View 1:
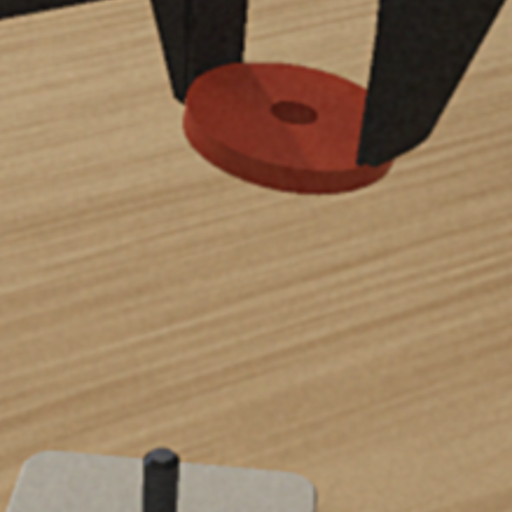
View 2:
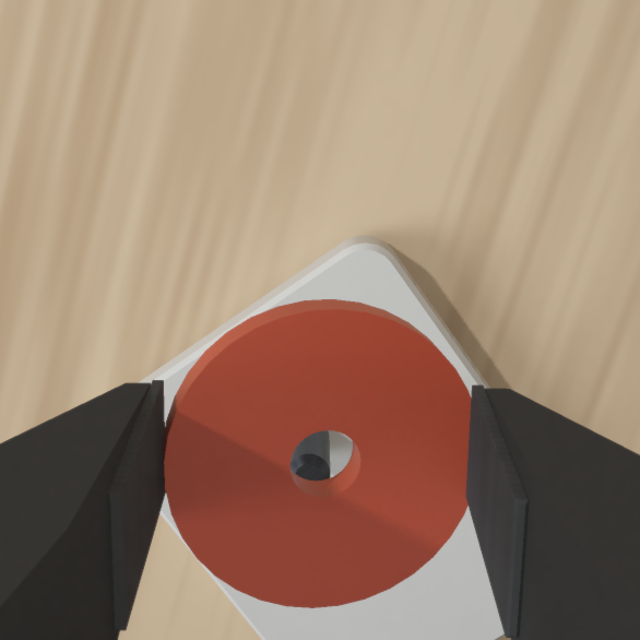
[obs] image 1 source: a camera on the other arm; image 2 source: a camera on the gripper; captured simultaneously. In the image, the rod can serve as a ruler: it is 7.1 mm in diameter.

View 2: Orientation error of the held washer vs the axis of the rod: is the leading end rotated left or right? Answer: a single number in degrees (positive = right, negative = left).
-10

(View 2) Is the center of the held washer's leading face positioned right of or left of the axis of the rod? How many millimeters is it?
1 mm right

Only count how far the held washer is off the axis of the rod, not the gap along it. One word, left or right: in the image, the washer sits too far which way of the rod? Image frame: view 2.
right

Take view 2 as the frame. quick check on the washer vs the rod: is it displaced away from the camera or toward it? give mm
toward the camera, 27 mm

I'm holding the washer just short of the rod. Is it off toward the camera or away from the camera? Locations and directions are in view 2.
It's off toward the camera.
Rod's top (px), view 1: (162, 454)
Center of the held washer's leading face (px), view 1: (287, 138)
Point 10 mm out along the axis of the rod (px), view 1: (164, 409)
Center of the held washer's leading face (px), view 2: (318, 448)
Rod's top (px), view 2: (308, 477)
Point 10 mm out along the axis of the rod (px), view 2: (308, 503)
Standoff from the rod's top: 52 mm
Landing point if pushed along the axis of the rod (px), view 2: (318, 320)
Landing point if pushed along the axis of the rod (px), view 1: (258, 400)
